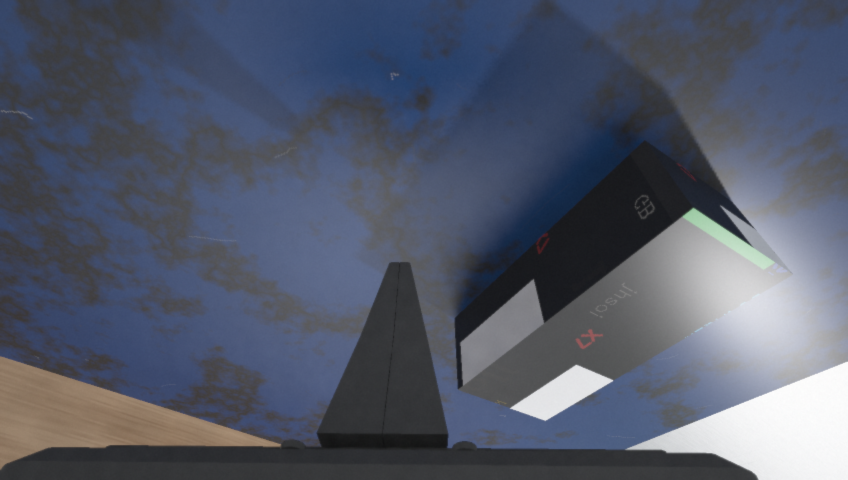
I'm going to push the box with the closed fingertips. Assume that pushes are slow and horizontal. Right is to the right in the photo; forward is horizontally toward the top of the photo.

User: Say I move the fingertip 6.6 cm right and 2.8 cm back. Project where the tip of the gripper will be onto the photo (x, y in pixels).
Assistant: (576, 319)

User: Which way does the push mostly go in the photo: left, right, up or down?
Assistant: right

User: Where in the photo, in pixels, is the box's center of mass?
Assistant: (587, 301)

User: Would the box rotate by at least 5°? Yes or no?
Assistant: No

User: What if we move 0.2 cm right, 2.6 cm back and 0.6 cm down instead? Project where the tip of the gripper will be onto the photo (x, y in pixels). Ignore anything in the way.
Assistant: (408, 302)

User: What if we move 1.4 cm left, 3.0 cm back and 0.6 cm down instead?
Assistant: (369, 310)
